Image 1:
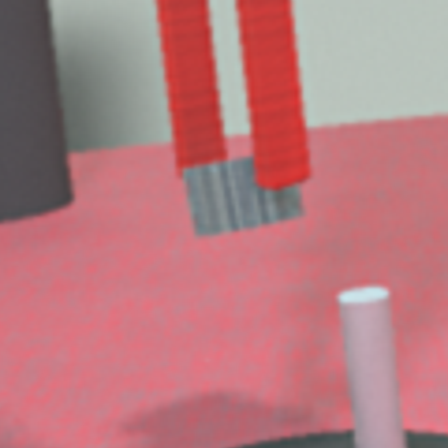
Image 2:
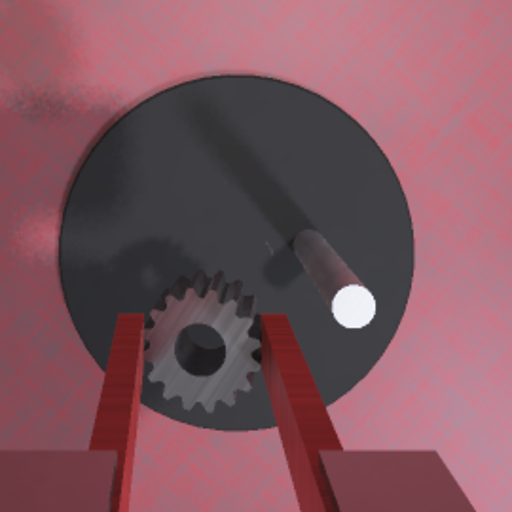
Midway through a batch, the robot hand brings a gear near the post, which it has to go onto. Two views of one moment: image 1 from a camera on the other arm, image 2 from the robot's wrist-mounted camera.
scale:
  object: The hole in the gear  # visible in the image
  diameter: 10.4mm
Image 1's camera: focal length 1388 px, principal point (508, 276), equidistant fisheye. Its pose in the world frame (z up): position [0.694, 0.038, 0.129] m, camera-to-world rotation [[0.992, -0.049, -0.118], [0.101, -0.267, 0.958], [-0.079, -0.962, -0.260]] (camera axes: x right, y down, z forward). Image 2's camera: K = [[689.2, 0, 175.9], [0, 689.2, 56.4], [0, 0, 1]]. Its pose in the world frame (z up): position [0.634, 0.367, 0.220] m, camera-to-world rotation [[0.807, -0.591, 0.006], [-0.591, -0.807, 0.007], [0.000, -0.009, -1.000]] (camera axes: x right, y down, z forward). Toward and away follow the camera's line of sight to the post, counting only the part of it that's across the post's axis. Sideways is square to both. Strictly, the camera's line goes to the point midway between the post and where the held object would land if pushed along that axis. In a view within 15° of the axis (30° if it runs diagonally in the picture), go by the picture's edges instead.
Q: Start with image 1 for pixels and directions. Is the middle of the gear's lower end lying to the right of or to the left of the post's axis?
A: Left
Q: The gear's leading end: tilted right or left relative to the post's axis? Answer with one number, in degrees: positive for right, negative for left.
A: 4
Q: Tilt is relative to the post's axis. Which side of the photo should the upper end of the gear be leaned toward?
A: The right.
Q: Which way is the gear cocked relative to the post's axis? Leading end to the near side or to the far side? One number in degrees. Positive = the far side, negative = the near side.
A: -9
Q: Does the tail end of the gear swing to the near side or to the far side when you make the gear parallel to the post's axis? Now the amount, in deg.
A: Near side, 9°
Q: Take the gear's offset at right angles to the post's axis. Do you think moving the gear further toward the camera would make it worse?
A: No
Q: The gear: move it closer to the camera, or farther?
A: Closer
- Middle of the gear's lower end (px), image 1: (250, 226)
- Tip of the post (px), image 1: (363, 295)
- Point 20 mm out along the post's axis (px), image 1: (352, 196)
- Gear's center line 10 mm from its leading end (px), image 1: (241, 180)
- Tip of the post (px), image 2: (353, 306)
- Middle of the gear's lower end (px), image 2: (209, 324)
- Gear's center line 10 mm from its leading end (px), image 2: (203, 341)
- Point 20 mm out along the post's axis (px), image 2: (378, 341)
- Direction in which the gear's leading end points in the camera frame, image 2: [0.17, 0.04, 0.98]
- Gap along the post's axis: 10.8 mm
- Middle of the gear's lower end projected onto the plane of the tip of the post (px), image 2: (206, 307)
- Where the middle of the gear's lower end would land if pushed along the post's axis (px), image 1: (256, 274)
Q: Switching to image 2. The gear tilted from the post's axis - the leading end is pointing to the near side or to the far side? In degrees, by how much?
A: Far side, 6°
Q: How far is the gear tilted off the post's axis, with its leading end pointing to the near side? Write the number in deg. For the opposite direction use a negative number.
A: -6
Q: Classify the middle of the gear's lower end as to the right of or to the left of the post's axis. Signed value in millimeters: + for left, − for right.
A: 31.9
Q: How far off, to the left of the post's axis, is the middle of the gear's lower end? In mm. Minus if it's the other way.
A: 31.9
